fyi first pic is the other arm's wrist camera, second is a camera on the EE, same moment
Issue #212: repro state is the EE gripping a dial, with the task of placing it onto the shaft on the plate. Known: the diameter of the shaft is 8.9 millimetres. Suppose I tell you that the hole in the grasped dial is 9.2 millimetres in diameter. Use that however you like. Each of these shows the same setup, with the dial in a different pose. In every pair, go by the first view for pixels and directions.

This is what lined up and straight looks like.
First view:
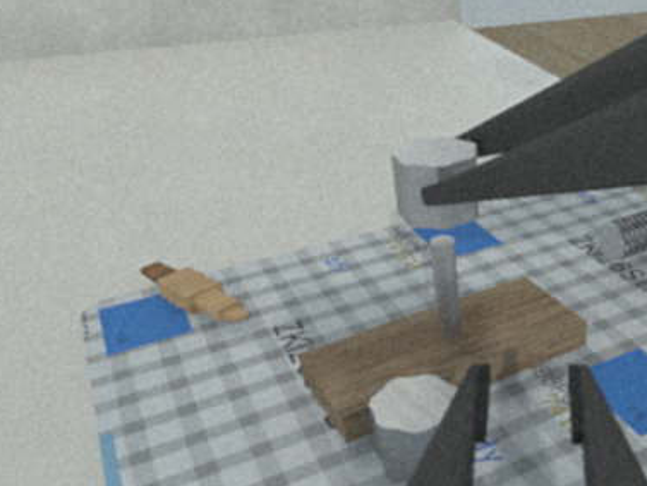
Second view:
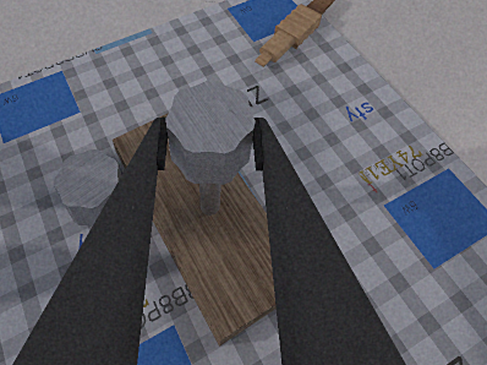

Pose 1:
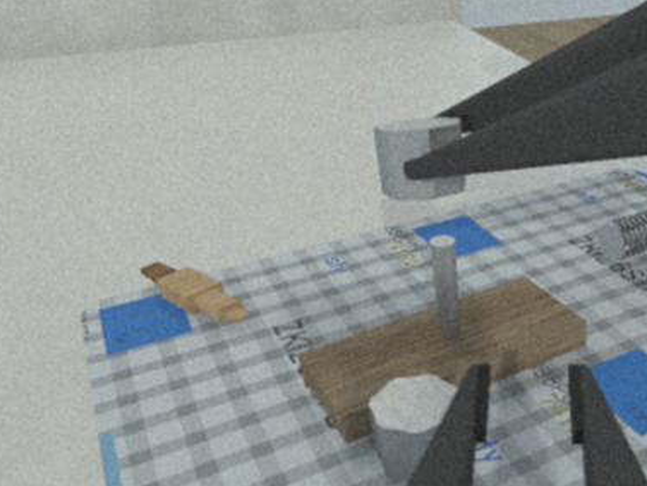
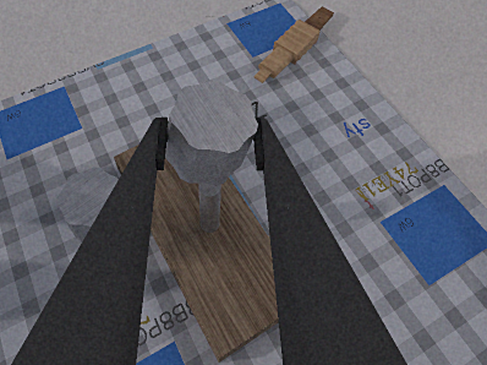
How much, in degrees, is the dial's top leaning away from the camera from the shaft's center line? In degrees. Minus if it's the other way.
+10.0
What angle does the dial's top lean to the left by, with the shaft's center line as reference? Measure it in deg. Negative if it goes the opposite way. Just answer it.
+1.2
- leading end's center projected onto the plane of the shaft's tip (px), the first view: (430, 244)

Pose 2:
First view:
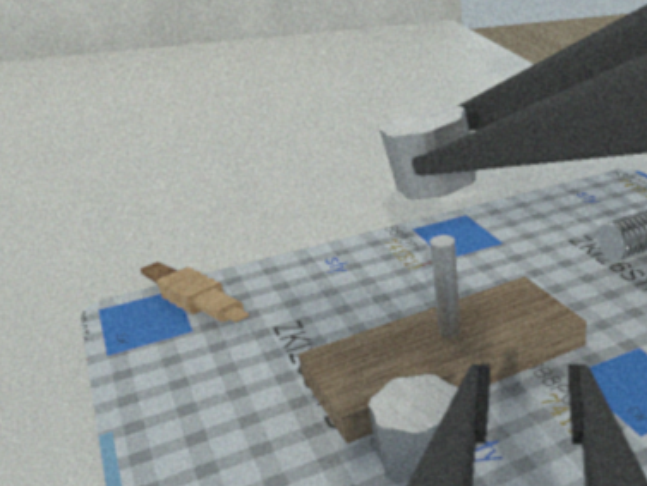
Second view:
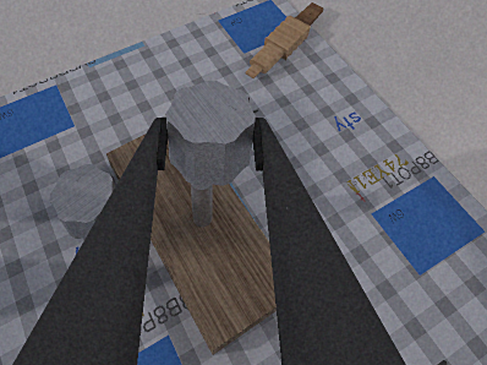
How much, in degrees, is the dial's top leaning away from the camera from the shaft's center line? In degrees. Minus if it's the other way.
+1.6
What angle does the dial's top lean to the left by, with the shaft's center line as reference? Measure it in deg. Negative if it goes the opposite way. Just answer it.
+9.5
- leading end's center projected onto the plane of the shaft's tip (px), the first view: (443, 236)

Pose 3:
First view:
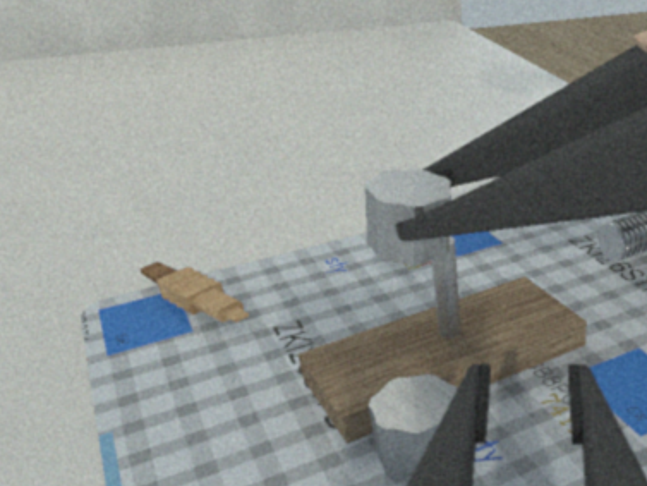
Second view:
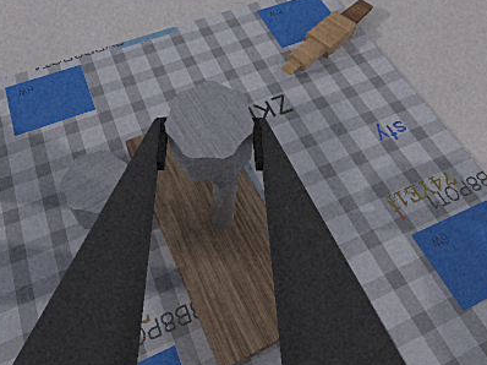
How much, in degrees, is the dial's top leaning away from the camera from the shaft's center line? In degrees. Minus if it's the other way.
-3.3
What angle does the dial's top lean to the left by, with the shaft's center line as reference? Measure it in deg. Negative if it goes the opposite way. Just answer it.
-5.8
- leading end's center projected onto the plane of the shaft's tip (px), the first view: (409, 249)

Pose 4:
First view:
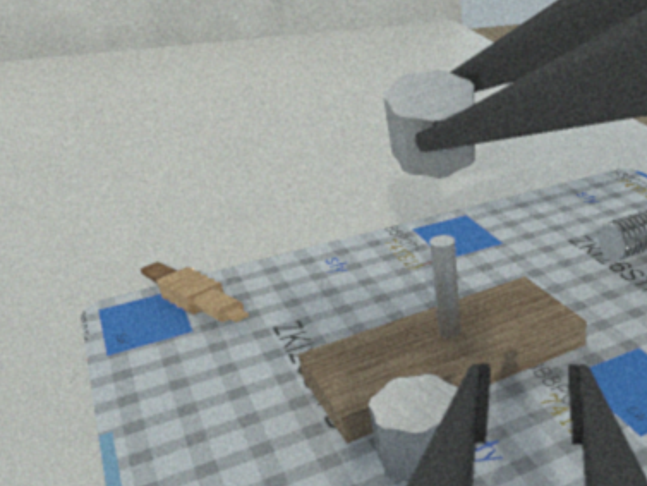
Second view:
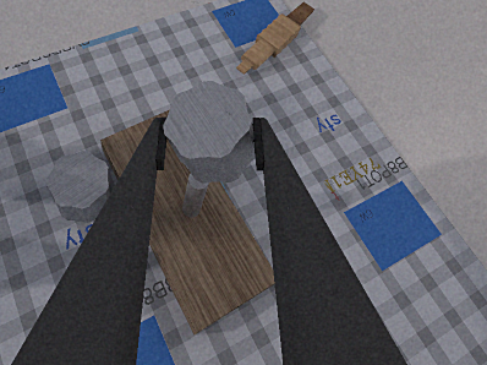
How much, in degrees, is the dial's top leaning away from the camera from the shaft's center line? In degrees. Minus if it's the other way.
-16.8
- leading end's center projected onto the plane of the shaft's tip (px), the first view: (442, 236)
